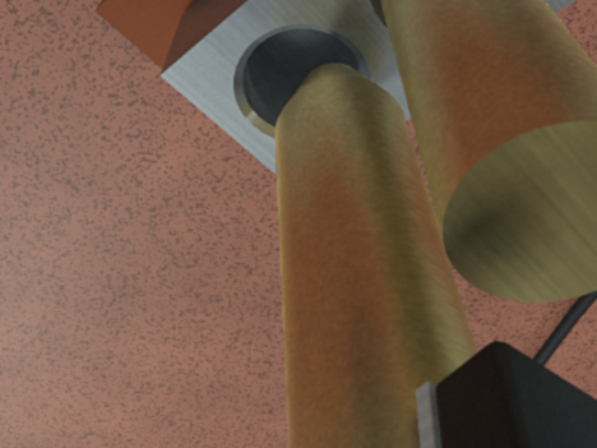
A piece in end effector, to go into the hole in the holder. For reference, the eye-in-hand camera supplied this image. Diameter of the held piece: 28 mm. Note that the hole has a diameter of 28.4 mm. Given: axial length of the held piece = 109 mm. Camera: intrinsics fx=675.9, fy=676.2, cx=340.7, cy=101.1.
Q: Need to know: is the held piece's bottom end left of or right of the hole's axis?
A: right
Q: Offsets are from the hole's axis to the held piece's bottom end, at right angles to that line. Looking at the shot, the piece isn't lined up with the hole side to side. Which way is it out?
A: Right
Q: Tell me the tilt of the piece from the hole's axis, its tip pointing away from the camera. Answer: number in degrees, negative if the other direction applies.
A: -4
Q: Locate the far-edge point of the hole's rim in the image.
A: (305, 137)
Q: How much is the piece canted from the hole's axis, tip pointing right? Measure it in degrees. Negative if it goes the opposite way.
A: -3
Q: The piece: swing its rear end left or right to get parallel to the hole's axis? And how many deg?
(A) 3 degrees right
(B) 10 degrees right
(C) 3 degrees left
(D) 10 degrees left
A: C
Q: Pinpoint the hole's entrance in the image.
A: (302, 87)
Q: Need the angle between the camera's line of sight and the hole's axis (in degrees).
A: 30 degrees
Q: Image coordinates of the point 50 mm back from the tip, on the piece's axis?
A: (361, 252)
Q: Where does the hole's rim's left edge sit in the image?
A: (242, 89)
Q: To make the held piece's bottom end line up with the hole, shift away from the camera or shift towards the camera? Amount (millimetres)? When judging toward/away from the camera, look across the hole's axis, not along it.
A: 0 mm
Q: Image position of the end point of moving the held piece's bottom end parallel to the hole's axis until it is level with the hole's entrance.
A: (332, 85)
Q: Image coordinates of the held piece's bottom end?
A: (333, 89)
